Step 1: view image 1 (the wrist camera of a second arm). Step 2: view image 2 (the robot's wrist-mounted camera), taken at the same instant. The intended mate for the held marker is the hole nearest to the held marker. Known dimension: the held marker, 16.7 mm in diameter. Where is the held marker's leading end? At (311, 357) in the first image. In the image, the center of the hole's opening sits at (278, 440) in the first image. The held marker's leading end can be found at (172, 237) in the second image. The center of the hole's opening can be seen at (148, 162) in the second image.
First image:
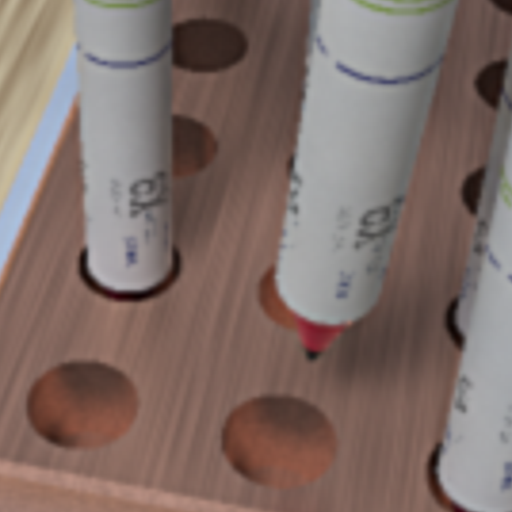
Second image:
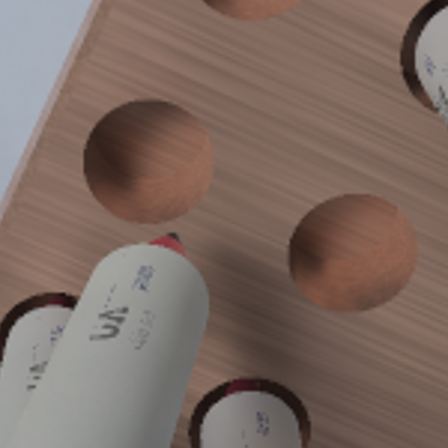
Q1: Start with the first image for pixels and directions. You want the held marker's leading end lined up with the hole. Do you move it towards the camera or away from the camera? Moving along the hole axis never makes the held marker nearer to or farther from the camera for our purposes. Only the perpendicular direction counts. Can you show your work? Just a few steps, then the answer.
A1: The first image: leading end at (311, 357), hole at (278, 440)
The second image: leading end at (172, 237), hole at (148, 162)
Let g be the gap along the axis, d the offset away from the first image's camera, and s the offset to the right in the first image
s ≈ 4.2 mm
In the first image it looks 14.7 mm out along the axis: 0.6 g + 0.8 d - 0.01 s = 14.7
In the second image it looks 4.0 mm across the axis (right is positive): 0.95 d - 0.32 s = 4.0
Solving: g = 17.1 mm, d = 5.6 mm
Answer: Towards
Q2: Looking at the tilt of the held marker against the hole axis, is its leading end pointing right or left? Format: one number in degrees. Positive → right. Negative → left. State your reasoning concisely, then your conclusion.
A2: Leading end at (311, 357)
50 mm back along its center line: (351, 174)
If it were straight, that would be at (334, 138)
The difference has a component of 19.0 px right
At about 6.91 px/mm, that's 19.0 / 6.91 = 2.7 mm
Its back end leans asin(2.7 / 50) = 3° that way, so its leading end points left
Answer: -3
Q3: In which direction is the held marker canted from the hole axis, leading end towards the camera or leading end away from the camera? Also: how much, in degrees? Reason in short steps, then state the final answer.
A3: If it were straight, the held marker would be seen about 40° from end-on
It's seen about 33° from end-on
Its back end leans 40 - 33 = 7° towards the camera, so its leading end points away from the camera
Answer: 7 degrees away
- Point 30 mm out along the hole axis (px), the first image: (288, 328)
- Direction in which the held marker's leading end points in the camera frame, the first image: [-0.01, 0.60, 0.80]
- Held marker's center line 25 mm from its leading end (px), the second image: (145, 307)
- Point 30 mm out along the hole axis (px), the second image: (146, 232)
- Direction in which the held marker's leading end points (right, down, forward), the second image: [0.22, -0.42, 0.88]
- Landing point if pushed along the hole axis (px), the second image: (172, 198)
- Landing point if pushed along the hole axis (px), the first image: (305, 418)
